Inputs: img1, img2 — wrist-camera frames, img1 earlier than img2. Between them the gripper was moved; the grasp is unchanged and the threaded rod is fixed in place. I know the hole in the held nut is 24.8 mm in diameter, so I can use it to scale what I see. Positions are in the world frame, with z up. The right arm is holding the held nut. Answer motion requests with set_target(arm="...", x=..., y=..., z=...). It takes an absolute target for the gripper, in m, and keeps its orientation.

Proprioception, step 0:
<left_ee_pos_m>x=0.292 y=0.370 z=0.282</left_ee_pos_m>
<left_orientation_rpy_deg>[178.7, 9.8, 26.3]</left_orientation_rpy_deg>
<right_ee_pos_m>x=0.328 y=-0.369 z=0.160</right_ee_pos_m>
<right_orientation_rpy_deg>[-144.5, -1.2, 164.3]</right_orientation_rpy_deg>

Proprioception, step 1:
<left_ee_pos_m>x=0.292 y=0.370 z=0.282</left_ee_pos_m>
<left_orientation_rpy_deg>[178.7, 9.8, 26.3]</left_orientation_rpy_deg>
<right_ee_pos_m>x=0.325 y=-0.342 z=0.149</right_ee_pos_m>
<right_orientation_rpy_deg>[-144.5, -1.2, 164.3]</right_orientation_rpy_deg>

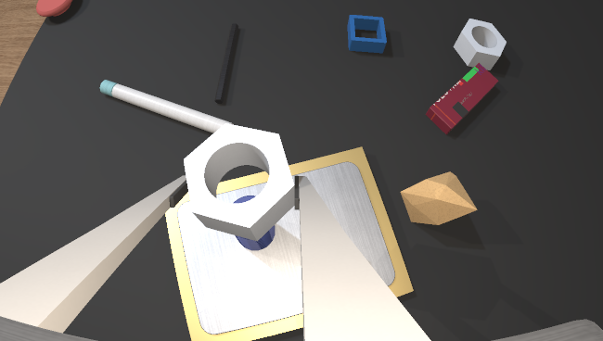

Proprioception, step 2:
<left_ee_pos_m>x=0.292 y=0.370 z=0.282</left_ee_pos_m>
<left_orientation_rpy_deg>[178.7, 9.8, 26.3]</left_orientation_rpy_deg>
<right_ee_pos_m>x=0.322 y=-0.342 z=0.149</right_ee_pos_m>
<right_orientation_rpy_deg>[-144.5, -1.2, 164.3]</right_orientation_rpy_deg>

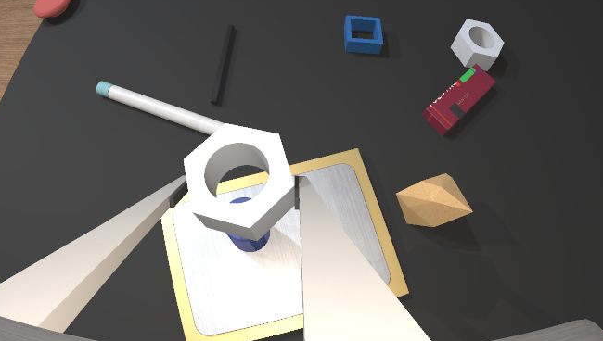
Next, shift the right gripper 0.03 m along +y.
set_target(arm="right", x=0.322, y=-0.312, z=0.149)

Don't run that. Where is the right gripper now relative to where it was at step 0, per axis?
x=-0.006 y=0.027 z=-0.011
